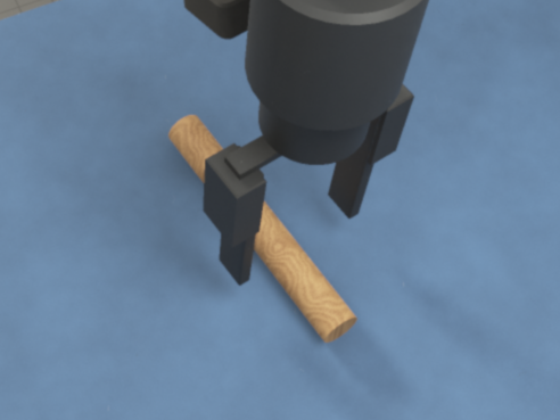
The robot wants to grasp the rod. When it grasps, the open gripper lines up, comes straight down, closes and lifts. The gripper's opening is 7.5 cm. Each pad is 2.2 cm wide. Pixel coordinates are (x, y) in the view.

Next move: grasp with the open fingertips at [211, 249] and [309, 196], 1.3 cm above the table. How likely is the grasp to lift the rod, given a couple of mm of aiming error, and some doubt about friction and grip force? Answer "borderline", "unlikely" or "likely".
likely
